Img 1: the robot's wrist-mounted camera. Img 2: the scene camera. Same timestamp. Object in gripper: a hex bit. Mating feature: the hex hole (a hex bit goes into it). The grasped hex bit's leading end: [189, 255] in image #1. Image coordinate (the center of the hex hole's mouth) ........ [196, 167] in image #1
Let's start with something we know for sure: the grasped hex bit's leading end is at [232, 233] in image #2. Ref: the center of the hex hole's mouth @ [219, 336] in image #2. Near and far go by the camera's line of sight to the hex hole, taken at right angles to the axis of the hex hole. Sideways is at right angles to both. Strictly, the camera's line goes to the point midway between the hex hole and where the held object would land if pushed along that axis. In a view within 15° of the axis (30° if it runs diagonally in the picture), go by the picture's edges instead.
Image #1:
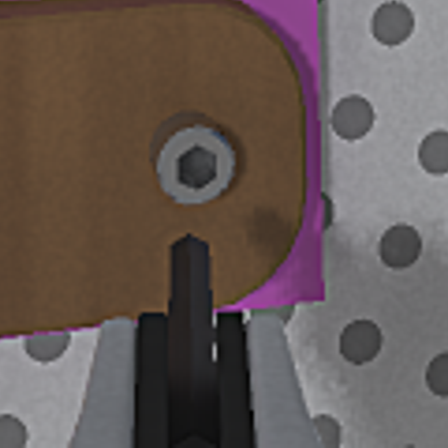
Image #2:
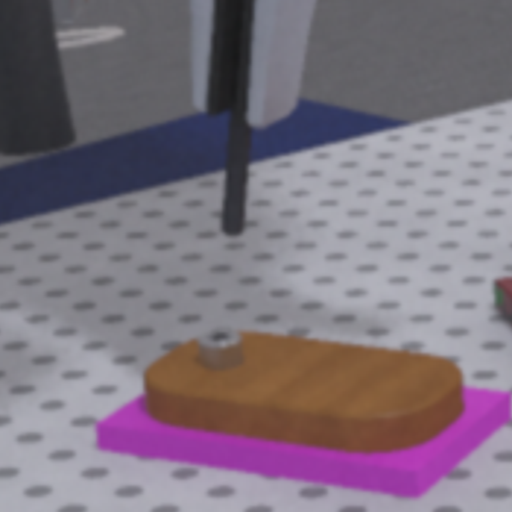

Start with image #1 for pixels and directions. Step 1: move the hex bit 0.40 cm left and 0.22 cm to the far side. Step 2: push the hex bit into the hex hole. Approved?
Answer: Not yet. That move goes the wrong way. Tilt the hex bit's tail end 10 degrees right and 5 degrees to the far side, pivoting on its tip. Shift the hex bit 0.40 cm right and 0.22 cm to the far side. Then push it straight in.
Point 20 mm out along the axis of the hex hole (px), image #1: [245, 258]
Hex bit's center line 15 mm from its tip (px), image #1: [191, 342]
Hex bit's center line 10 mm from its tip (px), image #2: [236, 177]
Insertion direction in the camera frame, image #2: [0.02, 0.90, 0.44]
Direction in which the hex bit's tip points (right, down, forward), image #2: [-0.15, 0.85, 0.50]
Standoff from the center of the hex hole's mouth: 1.91 cm
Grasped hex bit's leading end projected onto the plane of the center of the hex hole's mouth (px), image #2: [241, 340]
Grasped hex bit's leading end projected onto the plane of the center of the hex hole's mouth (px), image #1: [149, 168]
